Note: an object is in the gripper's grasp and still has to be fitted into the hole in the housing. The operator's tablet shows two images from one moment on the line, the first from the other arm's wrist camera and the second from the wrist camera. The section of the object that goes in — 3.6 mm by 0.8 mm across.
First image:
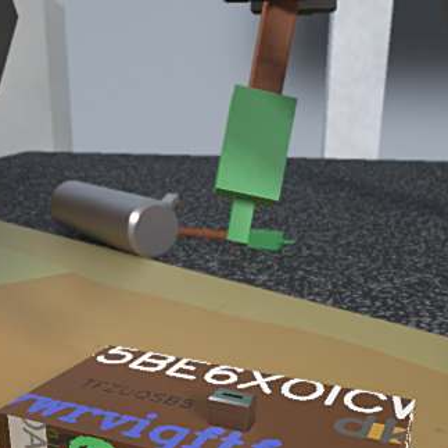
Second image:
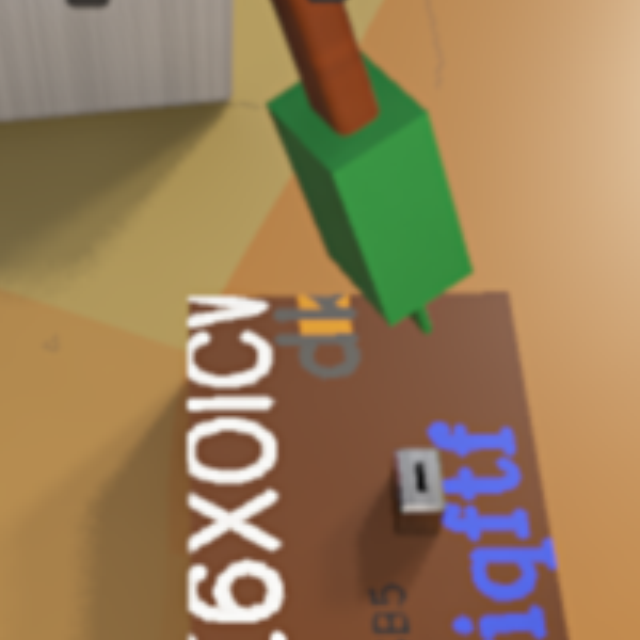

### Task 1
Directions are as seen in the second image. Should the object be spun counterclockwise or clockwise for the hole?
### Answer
Clockwise
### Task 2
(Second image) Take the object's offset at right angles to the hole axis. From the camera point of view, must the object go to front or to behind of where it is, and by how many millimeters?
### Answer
To behind, 2.2 mm
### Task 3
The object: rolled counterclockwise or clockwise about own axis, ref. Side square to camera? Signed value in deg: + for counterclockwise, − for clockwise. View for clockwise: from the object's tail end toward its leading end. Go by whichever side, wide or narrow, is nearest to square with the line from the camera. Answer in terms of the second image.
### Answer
17
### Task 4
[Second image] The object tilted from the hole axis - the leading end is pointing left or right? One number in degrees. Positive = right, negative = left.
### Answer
19
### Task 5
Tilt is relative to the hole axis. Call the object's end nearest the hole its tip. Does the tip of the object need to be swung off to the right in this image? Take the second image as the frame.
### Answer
No.
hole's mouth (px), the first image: [232, 395]
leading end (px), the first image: [236, 241]
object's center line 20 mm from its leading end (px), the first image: [258, 123]
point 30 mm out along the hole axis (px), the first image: [236, 226]
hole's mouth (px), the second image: [420, 477]
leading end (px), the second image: [419, 321]
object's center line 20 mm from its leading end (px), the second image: [358, 149]
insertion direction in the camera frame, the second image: [0.01, 0.52, 0.86]
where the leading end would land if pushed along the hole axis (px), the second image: [387, 489]
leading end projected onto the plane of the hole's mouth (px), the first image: [233, 386]
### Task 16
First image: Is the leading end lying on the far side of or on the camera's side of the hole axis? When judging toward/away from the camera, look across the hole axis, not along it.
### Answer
far side
